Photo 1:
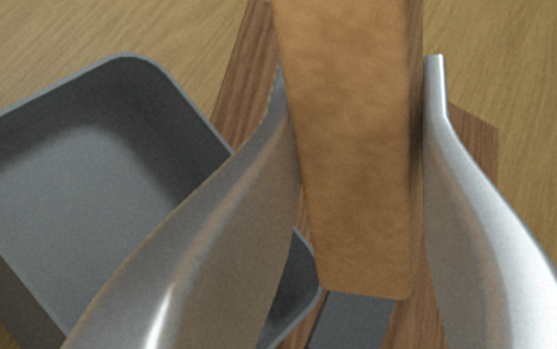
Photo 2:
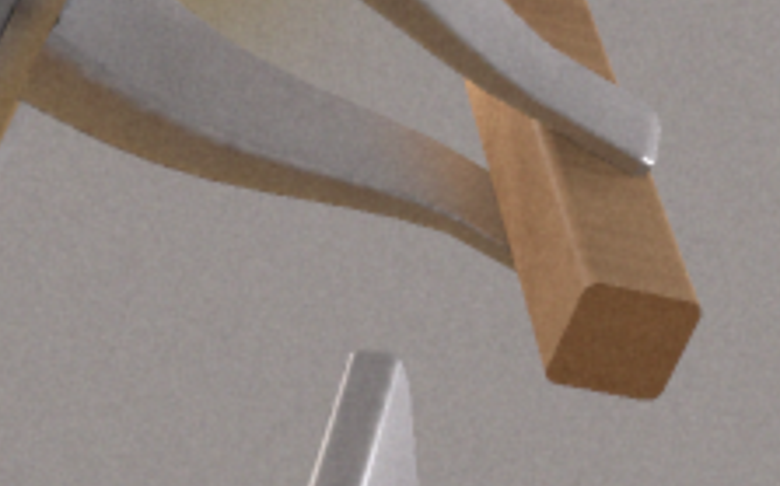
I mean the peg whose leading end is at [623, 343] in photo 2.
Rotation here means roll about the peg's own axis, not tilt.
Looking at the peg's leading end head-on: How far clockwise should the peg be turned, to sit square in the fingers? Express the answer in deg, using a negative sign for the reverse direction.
9
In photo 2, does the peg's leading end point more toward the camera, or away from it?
toward
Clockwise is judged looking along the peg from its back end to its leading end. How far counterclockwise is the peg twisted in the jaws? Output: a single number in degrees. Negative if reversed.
-9
